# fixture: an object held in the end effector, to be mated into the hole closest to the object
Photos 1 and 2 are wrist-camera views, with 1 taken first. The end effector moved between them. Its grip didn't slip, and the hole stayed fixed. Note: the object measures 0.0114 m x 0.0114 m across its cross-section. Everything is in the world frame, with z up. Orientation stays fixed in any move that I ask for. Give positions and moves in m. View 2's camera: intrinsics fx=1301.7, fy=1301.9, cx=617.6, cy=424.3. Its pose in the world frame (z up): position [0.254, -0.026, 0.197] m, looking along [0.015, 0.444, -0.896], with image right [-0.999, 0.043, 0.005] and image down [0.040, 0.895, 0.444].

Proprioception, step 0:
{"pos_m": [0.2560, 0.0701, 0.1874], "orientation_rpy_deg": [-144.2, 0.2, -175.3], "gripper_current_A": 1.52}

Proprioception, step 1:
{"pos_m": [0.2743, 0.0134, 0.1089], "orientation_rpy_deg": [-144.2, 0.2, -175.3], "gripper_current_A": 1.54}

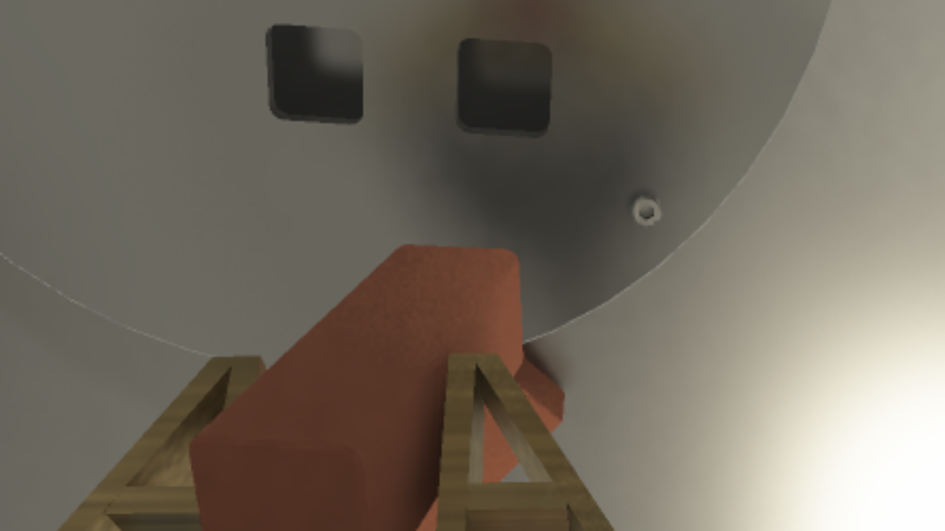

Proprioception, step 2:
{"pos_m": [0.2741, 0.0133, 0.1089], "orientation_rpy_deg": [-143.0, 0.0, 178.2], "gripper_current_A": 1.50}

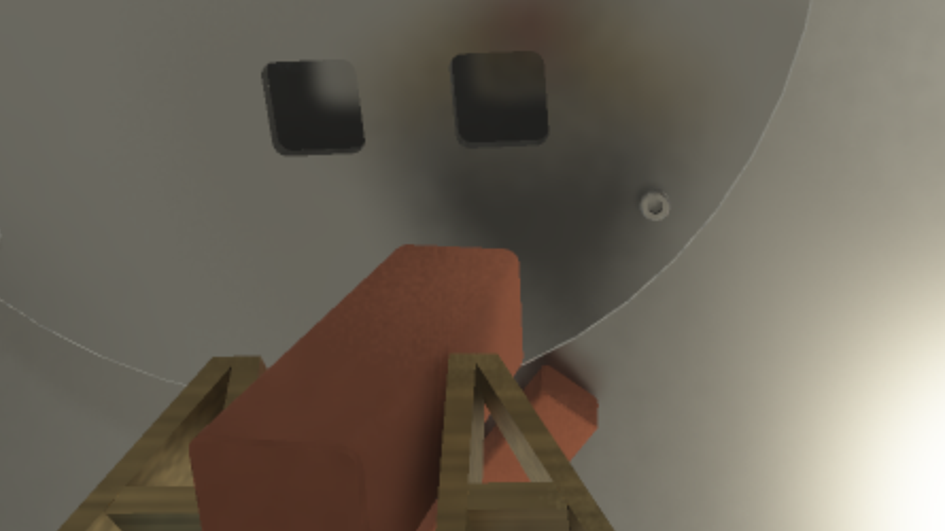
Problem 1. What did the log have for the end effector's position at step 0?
[0.2560, 0.0701, 0.1874]
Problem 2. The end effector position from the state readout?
[0.2741, 0.0133, 0.1089]
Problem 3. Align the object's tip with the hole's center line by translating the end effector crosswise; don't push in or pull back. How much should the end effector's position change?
[0.0014, -0.0037, 0.0000]
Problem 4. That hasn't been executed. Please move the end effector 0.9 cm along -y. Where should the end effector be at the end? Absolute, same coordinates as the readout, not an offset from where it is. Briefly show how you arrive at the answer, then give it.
Now at [0.2741, 0.0133, 0.1089]
Move by [0.0000, -0.0090, 0.0000]
x: 0.2741 + 0.0000 = 0.2741
y: 0.0133 - 0.0090 = 0.0043
z: 0.1089 + 0.0000 = 0.1089
Answer: [0.2741, 0.0043, 0.1089]
